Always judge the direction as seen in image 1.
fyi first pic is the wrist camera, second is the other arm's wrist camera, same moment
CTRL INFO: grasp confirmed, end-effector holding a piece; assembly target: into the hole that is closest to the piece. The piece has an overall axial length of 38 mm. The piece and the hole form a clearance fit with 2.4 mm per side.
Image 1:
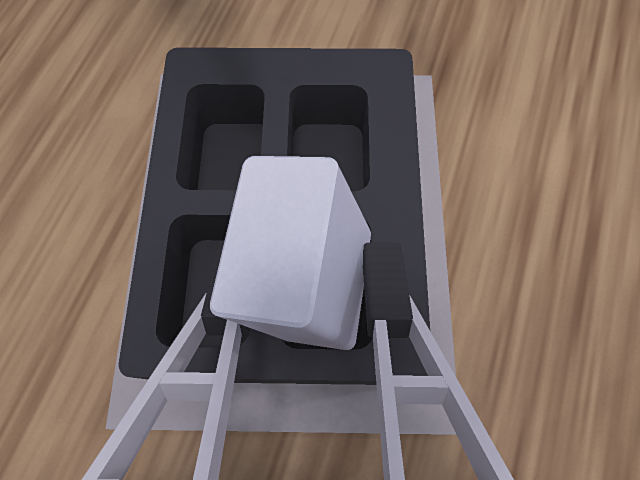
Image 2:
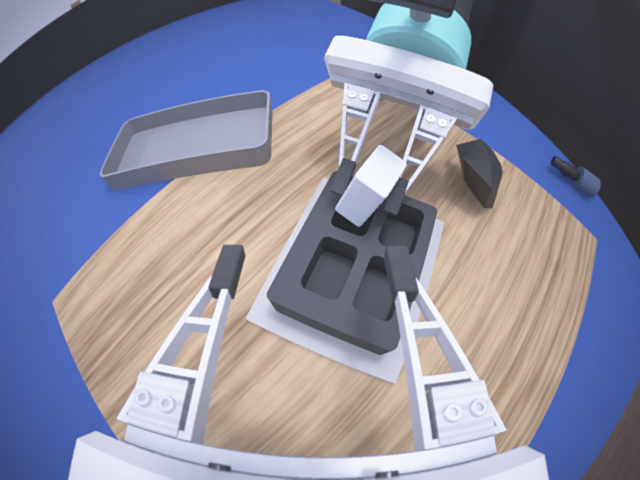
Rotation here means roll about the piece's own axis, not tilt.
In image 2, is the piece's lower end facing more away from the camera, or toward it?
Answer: away
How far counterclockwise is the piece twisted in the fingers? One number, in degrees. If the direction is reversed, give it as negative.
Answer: -9
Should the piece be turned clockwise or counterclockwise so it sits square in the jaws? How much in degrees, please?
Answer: 9° counterclockwise
